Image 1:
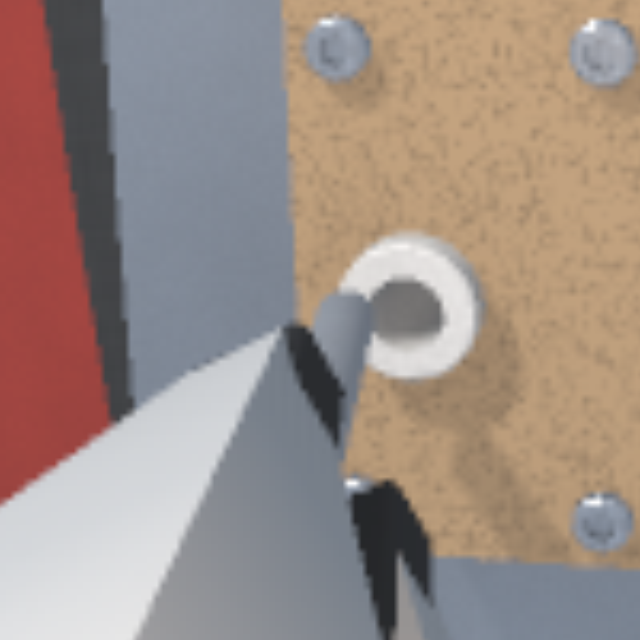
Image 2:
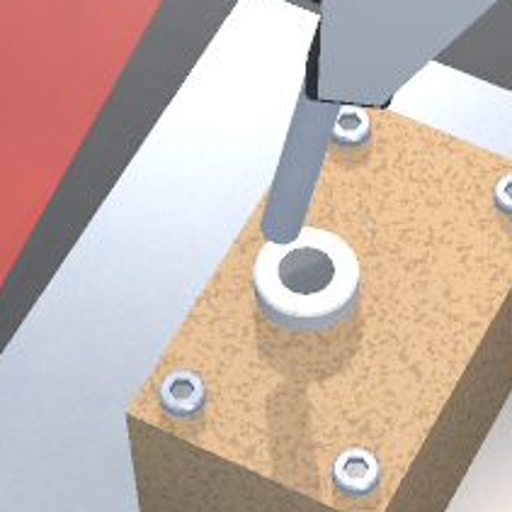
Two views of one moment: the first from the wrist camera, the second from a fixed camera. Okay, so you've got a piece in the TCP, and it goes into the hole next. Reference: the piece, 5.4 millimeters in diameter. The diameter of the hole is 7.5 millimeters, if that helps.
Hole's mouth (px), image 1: (405,314)
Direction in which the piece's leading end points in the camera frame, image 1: [0.06, -0.18, 0.98]
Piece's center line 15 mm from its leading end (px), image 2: (299,164)
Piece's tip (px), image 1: (346,317)
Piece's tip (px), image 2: (280,226)
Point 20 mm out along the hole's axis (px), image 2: (302,183)
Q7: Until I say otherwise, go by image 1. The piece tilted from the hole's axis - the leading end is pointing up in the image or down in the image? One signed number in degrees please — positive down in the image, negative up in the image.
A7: 4.1
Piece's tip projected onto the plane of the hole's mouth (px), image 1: (360,298)
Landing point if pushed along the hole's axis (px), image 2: (281,249)
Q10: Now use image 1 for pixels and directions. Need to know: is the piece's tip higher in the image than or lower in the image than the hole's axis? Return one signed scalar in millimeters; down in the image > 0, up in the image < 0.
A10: -1
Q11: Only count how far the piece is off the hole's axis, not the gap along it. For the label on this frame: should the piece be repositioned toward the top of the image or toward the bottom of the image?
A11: Bottom
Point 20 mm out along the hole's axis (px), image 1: (352,393)
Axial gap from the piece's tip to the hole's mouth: 5 mm
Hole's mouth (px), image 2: (306,270)
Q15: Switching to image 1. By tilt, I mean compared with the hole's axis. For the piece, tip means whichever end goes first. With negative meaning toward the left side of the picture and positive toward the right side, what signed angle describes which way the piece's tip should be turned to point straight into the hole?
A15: +10.5°
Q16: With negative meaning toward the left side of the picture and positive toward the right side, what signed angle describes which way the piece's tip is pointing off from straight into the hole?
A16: -10.5°
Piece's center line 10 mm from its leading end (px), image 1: (337,349)
